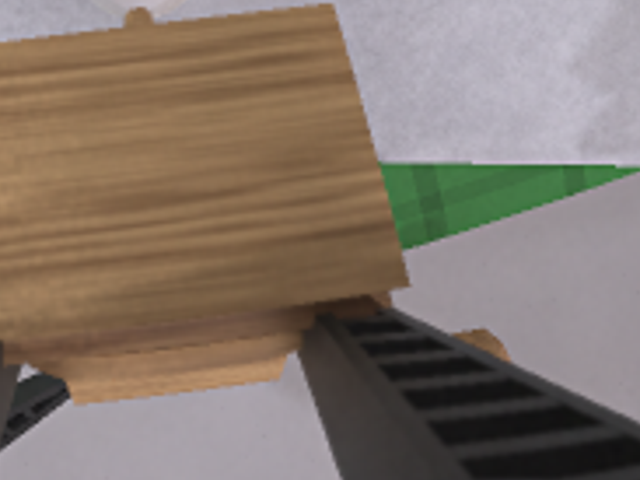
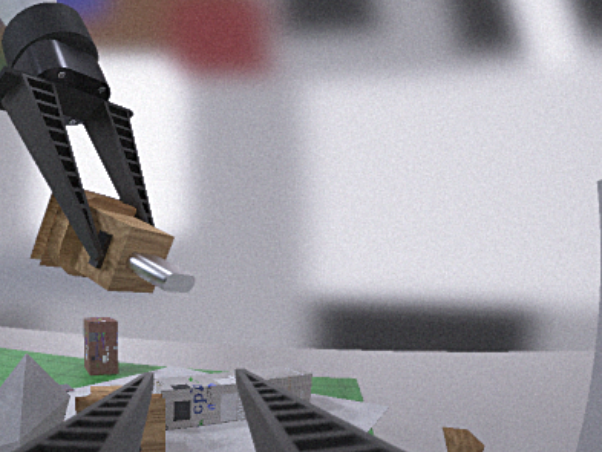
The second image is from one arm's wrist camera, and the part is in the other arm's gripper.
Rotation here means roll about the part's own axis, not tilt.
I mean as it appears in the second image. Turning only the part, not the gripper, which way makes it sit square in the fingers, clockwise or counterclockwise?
Counterclockwise
